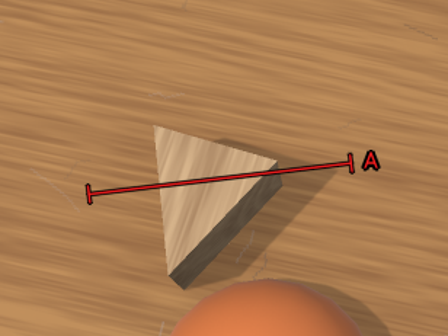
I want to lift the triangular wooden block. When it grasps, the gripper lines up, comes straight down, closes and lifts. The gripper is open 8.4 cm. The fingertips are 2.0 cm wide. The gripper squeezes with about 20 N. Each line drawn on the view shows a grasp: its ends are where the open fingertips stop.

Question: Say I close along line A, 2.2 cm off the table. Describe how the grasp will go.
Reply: It's held firmly, and lifts cleanly.
